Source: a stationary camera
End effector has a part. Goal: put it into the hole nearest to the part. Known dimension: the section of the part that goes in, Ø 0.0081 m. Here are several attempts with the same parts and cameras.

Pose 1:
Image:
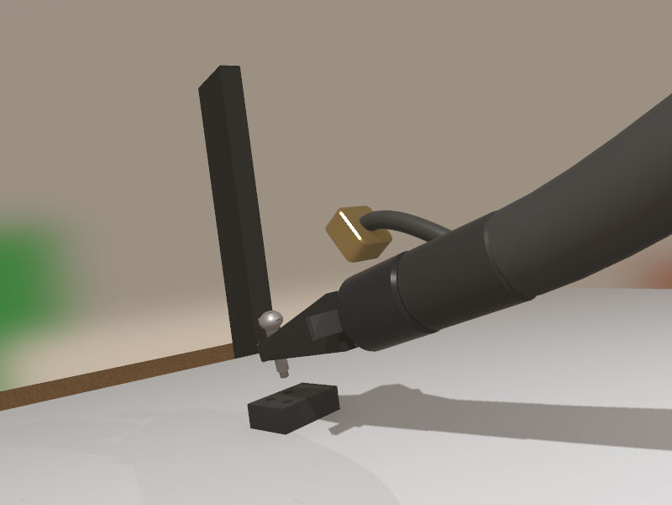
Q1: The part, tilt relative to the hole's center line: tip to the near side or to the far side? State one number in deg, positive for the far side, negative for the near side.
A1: +10

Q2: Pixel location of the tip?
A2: (284, 376)

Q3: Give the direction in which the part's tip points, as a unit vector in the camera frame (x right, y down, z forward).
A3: [0.20, 0.96, 0.20]

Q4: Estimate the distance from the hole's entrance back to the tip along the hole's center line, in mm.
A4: 14.7 mm

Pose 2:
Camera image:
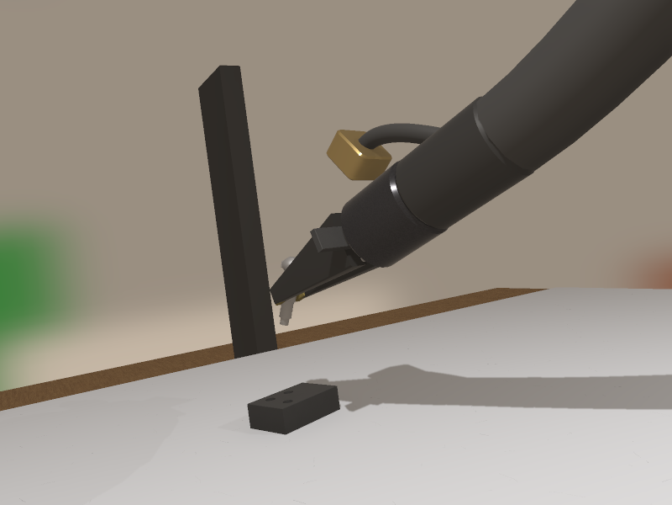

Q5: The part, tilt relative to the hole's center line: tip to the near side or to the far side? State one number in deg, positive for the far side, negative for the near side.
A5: +5

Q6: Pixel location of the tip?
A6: (283, 324)

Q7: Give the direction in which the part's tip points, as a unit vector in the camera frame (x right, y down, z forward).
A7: [-0.17, 0.98, 0.07]

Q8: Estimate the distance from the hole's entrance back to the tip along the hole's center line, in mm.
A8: 62.3 mm

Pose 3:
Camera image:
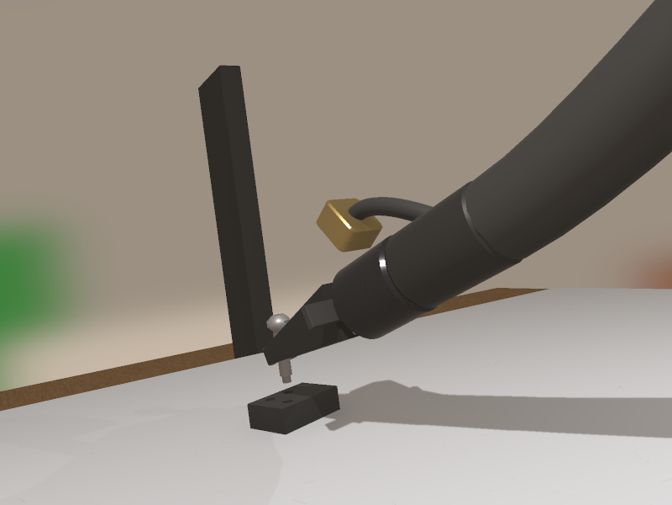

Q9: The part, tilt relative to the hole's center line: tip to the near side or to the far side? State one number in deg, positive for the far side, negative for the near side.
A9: 0

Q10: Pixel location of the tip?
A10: (287, 382)

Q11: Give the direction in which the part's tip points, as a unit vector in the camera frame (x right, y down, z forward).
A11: [0.13, 0.99, 0.03]

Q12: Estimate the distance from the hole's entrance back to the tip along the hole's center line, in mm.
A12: 9.4 mm

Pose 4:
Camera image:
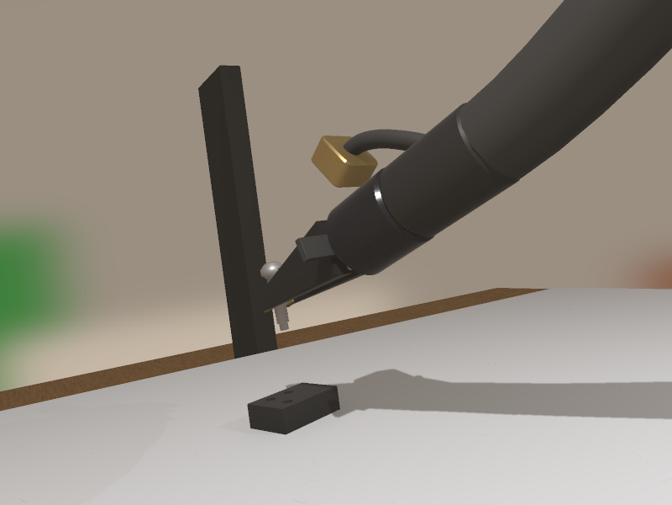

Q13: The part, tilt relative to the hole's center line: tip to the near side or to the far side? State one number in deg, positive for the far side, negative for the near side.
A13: +3

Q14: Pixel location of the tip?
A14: (284, 329)

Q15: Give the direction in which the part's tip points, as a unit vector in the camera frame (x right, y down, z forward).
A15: [0.19, 0.98, 0.09]

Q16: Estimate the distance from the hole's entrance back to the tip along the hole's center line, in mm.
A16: 58.3 mm

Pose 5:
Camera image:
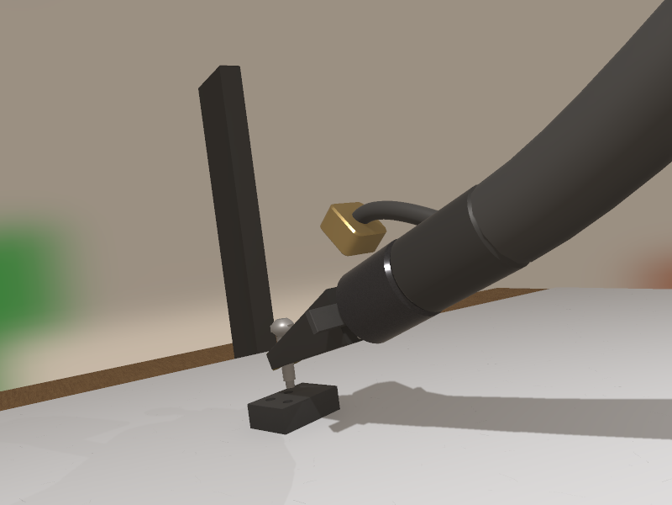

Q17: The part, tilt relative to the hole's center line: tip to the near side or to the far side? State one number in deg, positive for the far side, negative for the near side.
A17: -2

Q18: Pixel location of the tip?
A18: (290, 387)

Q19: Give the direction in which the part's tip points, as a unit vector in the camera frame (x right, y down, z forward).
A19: [0.13, 0.99, 0.00]

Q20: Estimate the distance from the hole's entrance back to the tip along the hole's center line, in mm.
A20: 5.3 mm

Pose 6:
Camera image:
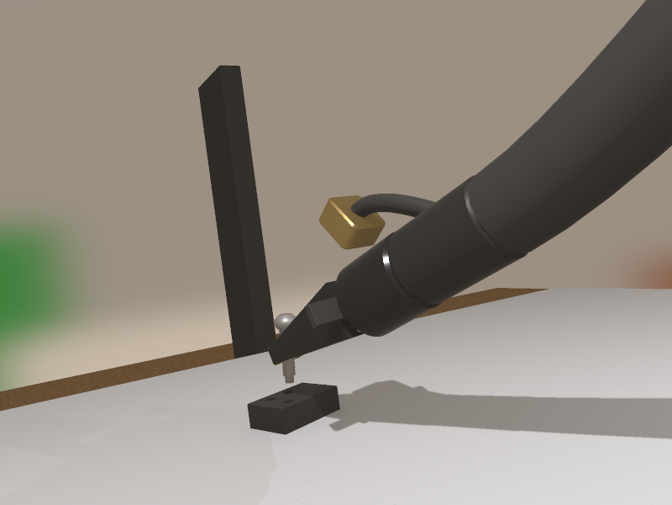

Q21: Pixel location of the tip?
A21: (289, 382)

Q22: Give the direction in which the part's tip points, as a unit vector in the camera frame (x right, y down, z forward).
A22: [0.06, 1.00, 0.03]

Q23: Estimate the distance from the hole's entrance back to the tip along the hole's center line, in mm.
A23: 9.6 mm

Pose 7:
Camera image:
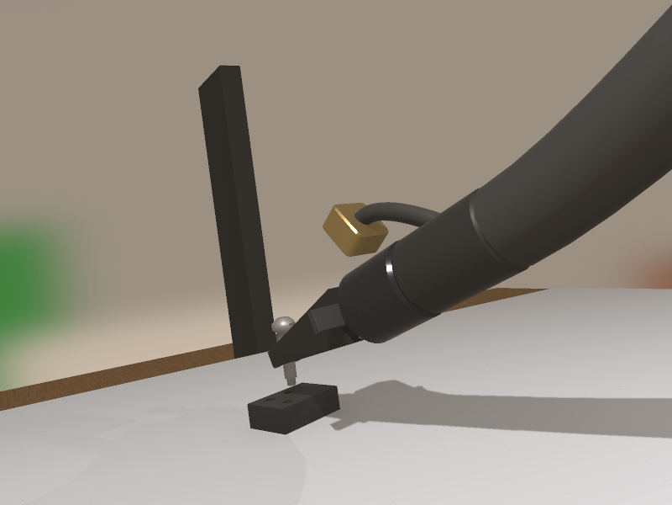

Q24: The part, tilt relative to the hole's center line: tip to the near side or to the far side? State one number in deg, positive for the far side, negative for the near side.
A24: 0

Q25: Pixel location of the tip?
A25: (291, 384)

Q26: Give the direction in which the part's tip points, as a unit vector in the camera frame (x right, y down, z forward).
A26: [0.13, 0.99, 0.03]

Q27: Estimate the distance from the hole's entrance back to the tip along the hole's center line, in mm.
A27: 6.1 mm

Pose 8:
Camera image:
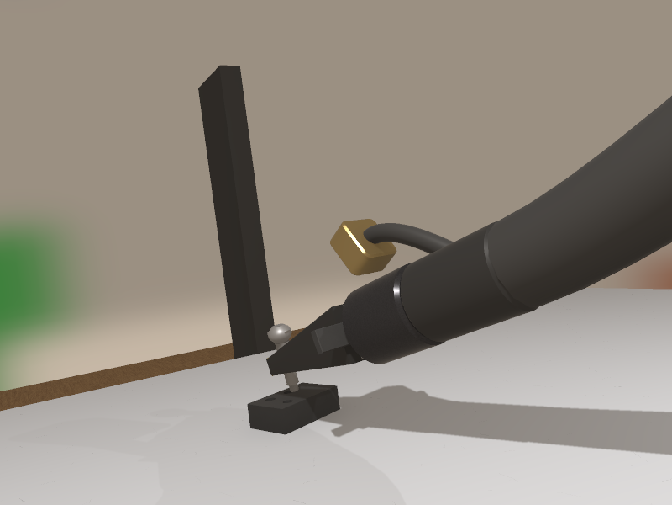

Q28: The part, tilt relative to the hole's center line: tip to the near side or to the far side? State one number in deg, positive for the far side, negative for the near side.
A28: +5

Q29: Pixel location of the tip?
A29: (294, 390)

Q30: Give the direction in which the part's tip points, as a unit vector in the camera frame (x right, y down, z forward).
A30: [0.23, 0.96, 0.12]

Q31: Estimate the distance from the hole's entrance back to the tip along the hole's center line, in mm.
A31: 0.7 mm
